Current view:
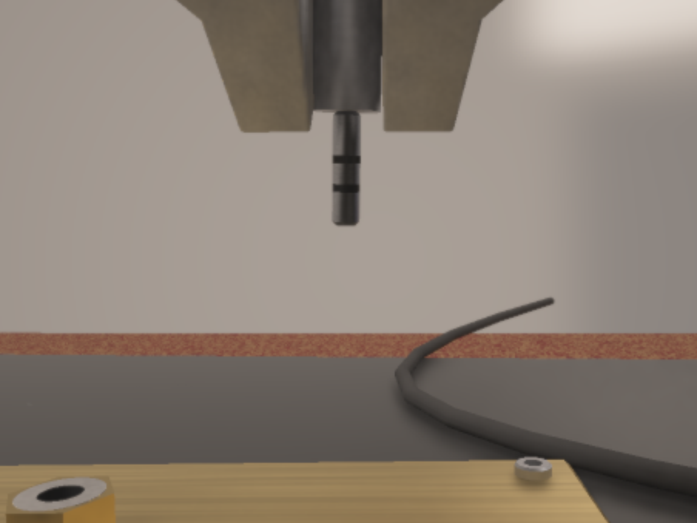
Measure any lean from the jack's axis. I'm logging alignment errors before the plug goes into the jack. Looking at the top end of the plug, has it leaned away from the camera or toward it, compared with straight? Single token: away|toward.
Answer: toward

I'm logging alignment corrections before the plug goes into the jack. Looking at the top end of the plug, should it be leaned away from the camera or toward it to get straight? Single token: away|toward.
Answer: away

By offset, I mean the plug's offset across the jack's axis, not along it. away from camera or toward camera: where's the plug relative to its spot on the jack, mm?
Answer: away from camera, 17 mm

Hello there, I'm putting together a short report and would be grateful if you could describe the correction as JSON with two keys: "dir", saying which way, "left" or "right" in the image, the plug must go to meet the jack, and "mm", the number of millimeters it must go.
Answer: {"dir": "left", "mm": 30}

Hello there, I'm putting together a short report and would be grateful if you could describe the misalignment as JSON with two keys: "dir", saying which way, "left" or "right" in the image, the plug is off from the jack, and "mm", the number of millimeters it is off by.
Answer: {"dir": "right", "mm": 30}

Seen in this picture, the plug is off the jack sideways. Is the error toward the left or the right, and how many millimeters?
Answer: Toward the right, 30 mm
